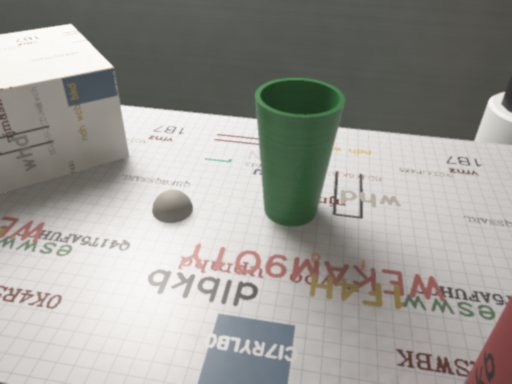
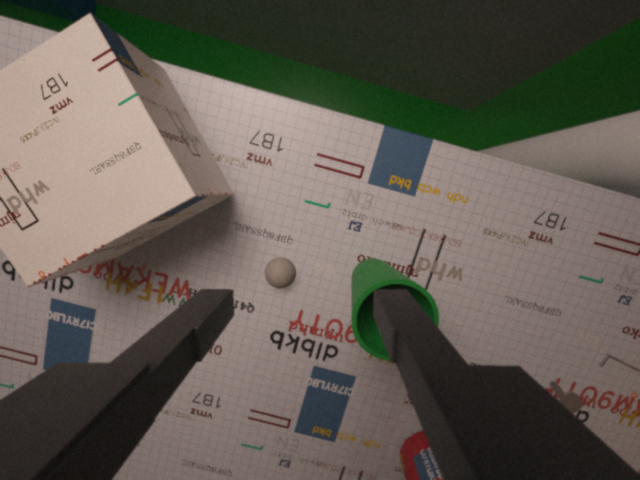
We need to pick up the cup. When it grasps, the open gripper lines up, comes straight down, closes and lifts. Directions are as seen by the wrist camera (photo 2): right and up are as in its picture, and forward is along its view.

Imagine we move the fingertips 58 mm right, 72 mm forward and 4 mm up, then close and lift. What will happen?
A finger catches its edge, and pushes it aside.

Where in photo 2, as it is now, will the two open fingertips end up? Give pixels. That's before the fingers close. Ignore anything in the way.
(343, 274) and (435, 274)

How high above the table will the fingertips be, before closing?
95 mm

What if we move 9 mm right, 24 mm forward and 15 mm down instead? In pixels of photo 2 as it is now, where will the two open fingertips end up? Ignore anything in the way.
(263, 318) and (381, 319)

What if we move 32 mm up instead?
(234, 235) and (373, 235)

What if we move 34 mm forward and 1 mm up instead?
(251, 288) and (362, 288)

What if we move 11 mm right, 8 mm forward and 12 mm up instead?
(261, 274) and (393, 274)

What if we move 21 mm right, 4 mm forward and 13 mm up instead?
(280, 273) and (415, 273)

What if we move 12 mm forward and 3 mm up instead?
(241, 291) and (369, 291)

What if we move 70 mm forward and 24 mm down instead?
(263, 314) and (355, 315)

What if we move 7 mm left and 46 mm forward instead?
(244, 286) and (348, 287)
